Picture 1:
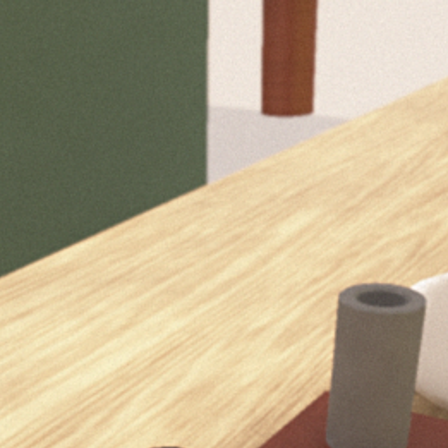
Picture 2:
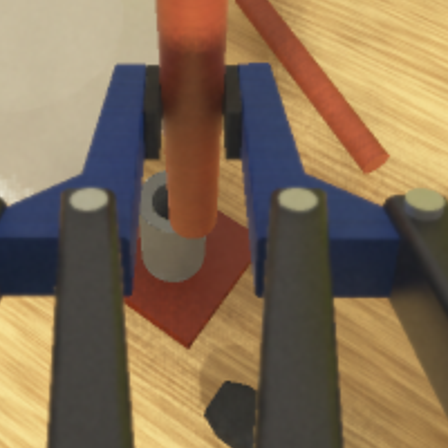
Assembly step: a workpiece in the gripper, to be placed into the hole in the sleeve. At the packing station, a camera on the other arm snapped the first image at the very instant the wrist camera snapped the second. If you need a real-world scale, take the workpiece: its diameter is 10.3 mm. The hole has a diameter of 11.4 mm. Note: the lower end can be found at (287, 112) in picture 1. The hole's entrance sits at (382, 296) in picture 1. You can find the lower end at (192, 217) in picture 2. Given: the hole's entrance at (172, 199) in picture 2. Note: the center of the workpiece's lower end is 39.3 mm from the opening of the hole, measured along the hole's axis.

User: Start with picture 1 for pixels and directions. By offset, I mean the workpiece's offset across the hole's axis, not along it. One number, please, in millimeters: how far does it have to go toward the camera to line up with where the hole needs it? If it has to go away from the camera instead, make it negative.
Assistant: -9.7 mm

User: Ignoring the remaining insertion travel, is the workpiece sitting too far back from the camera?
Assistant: No.

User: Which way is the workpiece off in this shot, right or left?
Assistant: It's off to the left.

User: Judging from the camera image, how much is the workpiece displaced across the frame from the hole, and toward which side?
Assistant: 22.5 mm toward the left

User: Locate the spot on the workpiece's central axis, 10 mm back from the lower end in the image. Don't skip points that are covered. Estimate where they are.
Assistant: (288, 55)

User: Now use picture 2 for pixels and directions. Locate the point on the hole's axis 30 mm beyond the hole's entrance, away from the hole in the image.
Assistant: (172, 143)

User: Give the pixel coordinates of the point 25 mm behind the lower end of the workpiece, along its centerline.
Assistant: (192, 162)

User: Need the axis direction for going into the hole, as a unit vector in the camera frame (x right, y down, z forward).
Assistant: [0.02, 0.54, 0.84]

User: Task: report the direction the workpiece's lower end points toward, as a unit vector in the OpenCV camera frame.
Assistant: [0.04, 0.52, 0.85]

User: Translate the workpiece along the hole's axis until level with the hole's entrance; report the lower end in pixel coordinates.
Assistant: (190, 283)

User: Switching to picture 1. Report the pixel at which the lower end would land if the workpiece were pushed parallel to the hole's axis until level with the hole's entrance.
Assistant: (277, 307)

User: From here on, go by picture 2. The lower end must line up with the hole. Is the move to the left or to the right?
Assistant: Left

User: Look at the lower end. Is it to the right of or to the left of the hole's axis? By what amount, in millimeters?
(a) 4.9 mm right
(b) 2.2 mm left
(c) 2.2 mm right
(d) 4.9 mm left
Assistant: a
